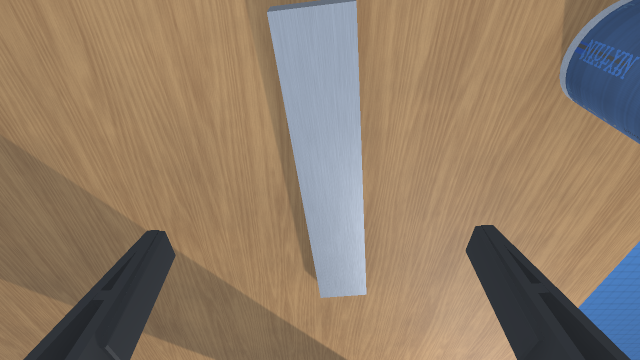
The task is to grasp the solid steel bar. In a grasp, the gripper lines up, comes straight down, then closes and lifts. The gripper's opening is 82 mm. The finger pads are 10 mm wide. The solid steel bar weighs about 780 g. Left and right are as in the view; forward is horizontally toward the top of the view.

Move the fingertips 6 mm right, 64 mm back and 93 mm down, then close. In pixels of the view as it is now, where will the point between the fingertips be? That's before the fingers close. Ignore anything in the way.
(327, 197)

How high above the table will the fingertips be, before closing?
8 mm

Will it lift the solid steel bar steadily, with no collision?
Yes.

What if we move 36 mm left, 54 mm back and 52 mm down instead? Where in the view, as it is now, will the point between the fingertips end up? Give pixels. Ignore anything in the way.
(248, 235)

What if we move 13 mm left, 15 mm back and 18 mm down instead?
(281, 231)
